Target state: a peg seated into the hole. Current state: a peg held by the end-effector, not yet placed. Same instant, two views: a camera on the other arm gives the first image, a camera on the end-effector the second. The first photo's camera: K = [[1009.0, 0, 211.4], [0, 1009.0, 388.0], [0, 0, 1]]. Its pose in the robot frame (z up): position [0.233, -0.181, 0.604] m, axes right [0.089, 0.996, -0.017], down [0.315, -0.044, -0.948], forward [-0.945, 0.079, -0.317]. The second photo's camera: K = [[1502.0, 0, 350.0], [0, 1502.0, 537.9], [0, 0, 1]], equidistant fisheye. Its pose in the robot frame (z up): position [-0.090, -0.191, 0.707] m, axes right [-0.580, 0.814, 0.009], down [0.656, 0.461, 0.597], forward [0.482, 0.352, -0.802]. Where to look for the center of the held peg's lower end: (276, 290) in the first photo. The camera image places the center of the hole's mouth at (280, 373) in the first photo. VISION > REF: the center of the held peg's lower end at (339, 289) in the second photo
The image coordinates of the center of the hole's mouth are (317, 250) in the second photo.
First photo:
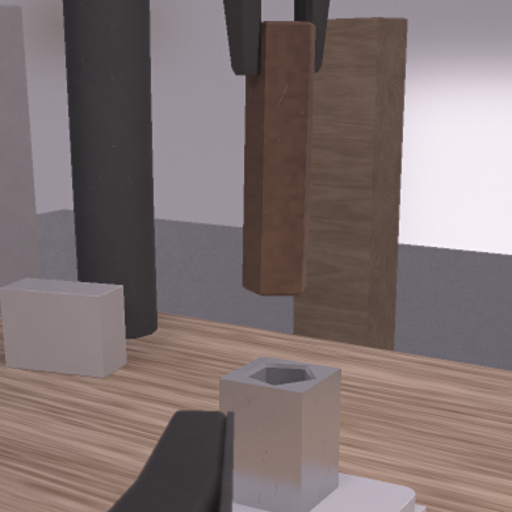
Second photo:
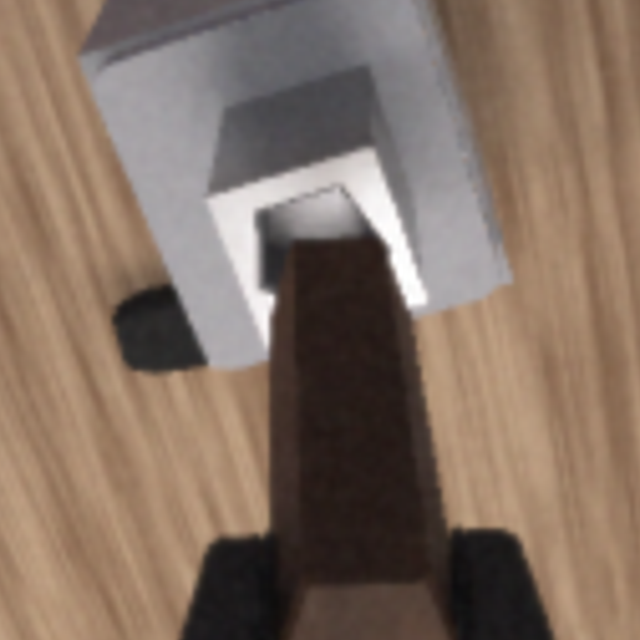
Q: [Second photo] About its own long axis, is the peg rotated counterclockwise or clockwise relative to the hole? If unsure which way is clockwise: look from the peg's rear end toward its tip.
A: Clockwise
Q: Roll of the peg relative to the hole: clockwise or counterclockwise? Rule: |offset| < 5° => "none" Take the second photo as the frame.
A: Clockwise
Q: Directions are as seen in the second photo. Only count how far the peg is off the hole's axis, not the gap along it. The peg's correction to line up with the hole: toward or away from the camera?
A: Away
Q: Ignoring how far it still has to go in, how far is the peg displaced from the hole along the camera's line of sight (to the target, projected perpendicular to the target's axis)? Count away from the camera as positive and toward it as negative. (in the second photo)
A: -4.8 mm
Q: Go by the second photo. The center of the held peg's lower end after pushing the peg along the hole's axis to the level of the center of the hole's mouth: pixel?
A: (338, 218)
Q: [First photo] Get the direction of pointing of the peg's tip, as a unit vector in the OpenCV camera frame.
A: [-0.01, 0.96, 0.29]
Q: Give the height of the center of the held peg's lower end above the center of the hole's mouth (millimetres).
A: 20.9
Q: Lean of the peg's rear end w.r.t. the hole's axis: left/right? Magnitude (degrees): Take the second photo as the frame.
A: 2° right
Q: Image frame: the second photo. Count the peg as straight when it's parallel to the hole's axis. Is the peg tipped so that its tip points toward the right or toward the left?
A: Its tip points toward the left.
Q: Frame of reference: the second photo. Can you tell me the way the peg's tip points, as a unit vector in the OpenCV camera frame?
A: [-0.04, -0.59, 0.80]
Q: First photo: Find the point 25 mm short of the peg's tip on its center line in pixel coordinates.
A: (278, 193)
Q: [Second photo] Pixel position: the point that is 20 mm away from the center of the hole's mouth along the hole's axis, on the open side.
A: (316, 320)
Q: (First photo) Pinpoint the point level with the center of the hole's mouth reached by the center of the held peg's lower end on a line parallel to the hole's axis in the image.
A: (275, 367)
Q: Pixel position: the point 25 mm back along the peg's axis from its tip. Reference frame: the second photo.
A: (348, 395)
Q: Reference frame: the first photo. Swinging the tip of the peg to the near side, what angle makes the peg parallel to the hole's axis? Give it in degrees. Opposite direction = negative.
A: -2
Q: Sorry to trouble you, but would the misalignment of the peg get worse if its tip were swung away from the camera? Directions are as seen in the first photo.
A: No
